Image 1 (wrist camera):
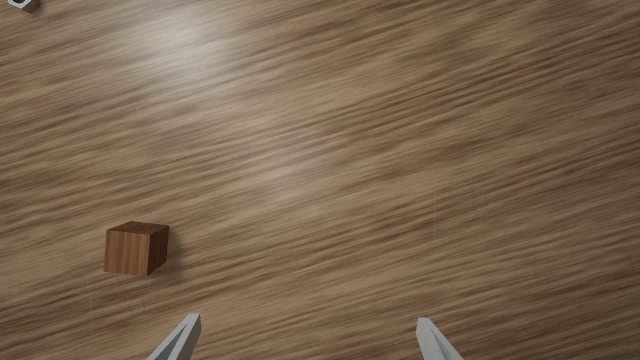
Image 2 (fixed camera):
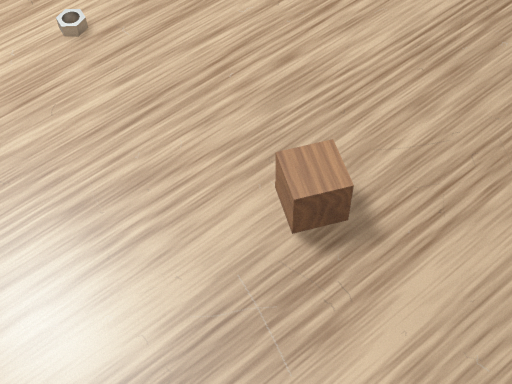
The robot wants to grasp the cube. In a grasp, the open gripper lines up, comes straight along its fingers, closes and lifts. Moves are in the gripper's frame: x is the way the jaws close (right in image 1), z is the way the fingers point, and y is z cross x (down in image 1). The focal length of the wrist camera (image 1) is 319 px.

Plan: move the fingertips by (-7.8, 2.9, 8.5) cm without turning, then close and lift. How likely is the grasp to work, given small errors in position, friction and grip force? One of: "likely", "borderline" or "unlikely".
borderline

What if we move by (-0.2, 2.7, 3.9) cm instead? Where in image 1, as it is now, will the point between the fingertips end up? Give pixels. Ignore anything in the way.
(304, 306)

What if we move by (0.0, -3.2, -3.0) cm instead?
(309, 313)

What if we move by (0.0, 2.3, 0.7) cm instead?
(308, 358)

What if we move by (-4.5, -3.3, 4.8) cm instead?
(209, 176)
